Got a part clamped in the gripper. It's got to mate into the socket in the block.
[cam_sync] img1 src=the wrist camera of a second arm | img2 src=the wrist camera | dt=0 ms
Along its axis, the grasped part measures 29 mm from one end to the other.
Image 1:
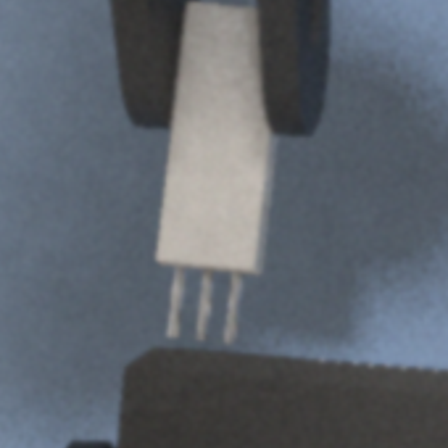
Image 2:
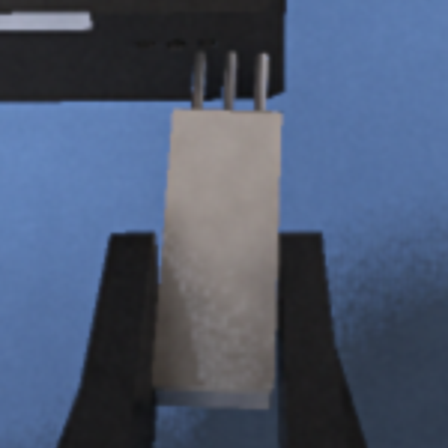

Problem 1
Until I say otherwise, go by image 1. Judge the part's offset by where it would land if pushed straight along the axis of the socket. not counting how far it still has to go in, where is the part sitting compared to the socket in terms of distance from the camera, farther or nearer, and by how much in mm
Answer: farther, 1.4 mm
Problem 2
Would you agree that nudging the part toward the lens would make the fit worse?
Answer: No
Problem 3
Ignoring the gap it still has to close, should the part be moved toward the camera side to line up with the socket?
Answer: Yes
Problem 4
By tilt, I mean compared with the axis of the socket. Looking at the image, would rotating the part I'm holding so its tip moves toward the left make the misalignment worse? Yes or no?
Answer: Yes
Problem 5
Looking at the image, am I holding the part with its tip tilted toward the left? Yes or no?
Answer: Yes
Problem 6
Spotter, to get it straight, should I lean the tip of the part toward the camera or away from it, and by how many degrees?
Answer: Toward the camera, 3°
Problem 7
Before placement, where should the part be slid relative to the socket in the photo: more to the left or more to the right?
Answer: It should be slid more to the right.
